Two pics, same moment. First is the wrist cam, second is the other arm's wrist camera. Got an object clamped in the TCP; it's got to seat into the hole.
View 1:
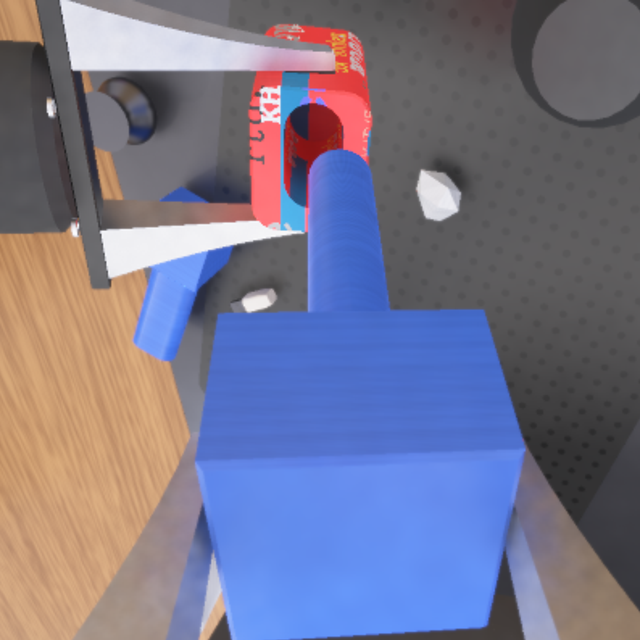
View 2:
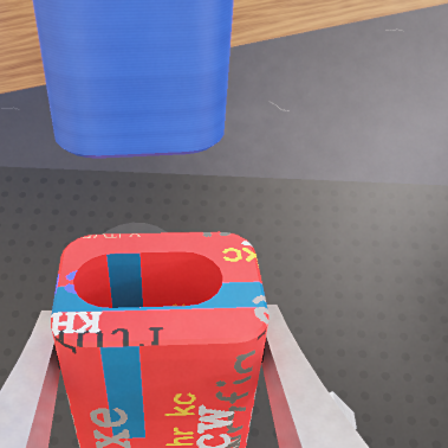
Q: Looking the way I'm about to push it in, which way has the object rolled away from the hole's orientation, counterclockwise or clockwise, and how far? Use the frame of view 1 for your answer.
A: Counterclockwise, 3.8°.
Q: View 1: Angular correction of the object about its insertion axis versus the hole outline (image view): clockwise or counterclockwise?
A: clockwise
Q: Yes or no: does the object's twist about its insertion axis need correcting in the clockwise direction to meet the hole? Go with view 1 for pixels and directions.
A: Yes
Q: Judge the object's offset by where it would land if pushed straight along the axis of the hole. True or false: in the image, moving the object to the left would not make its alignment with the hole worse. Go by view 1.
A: True
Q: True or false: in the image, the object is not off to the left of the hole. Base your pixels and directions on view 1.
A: True
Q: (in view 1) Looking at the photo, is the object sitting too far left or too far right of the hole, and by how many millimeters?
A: Too far right, 7.6 mm
